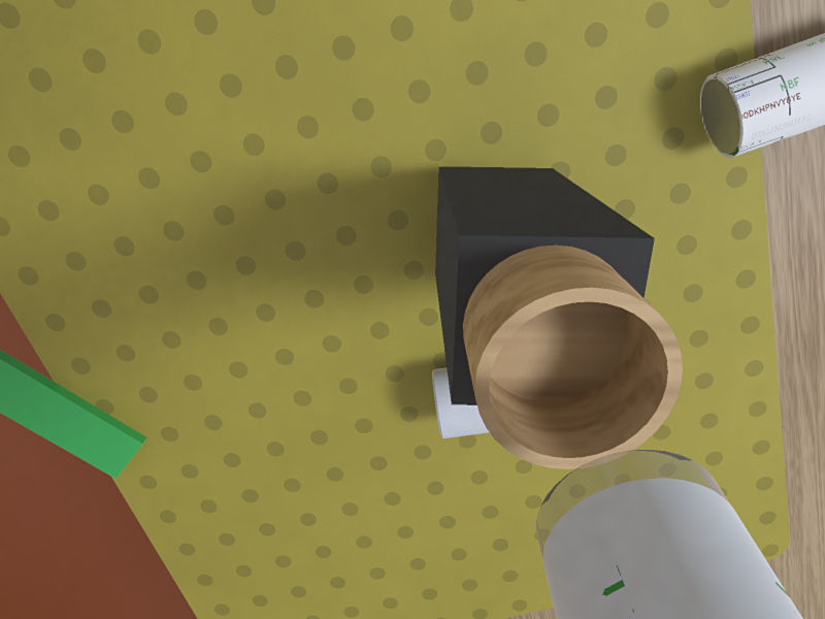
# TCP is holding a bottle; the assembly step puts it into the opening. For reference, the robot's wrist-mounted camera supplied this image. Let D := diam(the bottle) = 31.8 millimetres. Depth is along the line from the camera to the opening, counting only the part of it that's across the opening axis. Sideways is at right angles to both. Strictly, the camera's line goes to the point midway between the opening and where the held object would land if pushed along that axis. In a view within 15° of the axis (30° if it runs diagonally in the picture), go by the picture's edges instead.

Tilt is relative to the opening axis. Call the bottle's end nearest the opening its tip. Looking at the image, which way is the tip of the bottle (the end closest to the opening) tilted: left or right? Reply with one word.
right
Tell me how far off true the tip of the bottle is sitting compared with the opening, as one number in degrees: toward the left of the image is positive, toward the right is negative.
-3°
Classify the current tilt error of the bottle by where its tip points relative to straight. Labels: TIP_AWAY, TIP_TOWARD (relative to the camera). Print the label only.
TIP_TOWARD
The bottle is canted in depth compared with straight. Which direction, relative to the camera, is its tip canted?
Toward the camera
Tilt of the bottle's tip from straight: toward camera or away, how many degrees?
Toward, 5°
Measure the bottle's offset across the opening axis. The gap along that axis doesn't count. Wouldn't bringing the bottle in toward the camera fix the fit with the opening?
Yes
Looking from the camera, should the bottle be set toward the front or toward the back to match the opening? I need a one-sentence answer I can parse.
It should be set toward the front.
